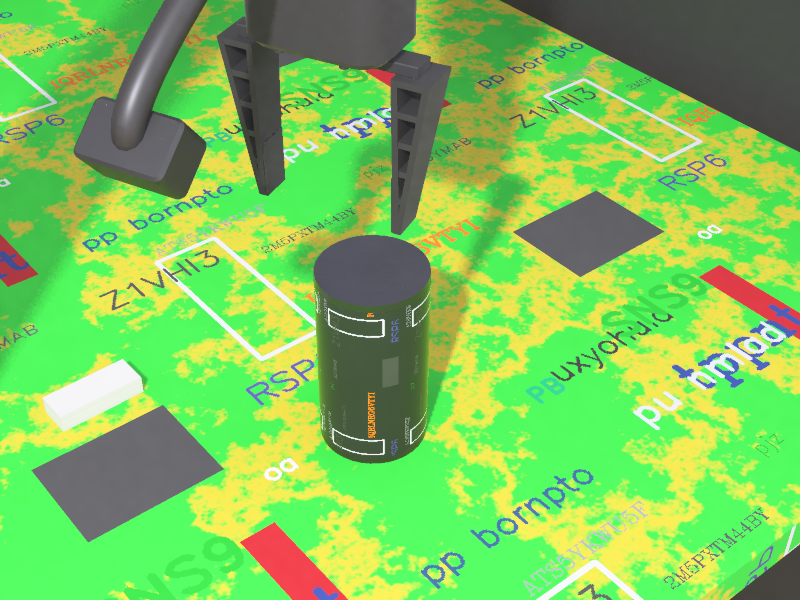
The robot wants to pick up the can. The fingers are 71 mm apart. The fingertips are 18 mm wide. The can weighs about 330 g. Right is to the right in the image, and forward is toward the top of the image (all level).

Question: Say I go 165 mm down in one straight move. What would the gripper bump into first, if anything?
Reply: The can
